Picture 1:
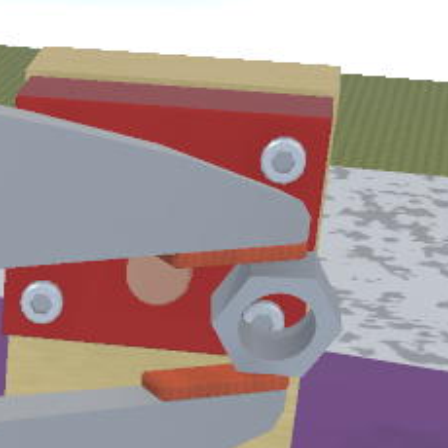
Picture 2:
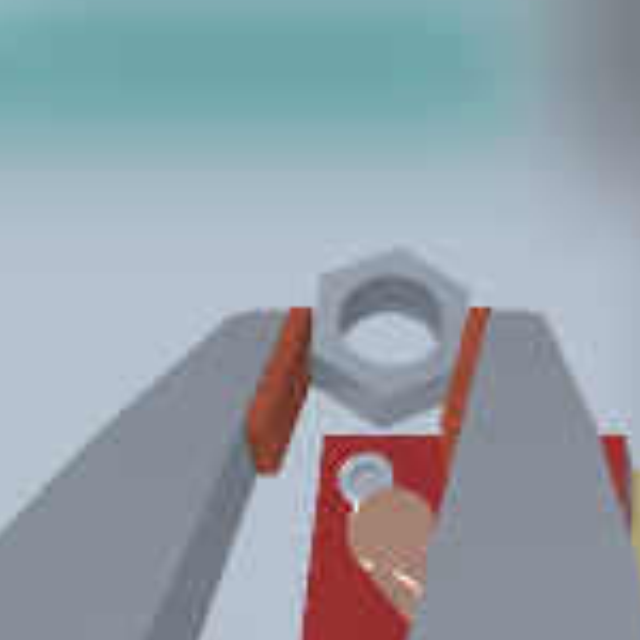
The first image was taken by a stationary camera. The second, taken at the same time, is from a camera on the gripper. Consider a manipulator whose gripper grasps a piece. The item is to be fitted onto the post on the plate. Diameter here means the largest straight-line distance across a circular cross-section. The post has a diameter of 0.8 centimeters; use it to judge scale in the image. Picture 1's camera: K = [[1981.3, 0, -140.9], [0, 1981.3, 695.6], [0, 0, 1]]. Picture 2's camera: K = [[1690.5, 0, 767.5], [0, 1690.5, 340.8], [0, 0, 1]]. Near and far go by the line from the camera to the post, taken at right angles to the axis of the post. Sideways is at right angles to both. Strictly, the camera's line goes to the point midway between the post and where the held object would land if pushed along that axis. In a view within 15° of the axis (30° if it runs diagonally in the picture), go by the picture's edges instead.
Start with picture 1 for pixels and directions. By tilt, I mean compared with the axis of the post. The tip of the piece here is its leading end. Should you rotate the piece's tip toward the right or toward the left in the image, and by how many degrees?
Toward the right, 7°

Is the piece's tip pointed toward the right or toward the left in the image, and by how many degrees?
Toward the left, 7°

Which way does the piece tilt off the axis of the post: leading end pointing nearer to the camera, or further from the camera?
nearer

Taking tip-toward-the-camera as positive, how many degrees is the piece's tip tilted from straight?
12 degrees

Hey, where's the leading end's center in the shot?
(274, 297)

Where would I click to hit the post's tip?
(157, 274)

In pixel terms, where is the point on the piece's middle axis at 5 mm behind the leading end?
(276, 319)

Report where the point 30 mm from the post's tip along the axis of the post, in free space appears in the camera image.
(134, 351)

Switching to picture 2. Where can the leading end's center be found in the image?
(389, 356)

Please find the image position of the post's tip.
(389, 527)

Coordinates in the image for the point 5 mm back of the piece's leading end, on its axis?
(391, 329)

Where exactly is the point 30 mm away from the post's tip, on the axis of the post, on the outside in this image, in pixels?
(304, 407)

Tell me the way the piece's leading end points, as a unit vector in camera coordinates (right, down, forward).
[-0.22, 0.47, 0.85]

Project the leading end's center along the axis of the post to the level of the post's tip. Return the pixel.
(402, 379)

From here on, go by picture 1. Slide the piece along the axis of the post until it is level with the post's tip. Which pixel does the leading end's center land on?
(276, 284)

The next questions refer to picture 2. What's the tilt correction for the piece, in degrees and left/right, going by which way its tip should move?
14° right

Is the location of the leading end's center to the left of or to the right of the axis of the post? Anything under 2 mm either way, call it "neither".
right

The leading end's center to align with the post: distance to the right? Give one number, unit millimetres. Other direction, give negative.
-8
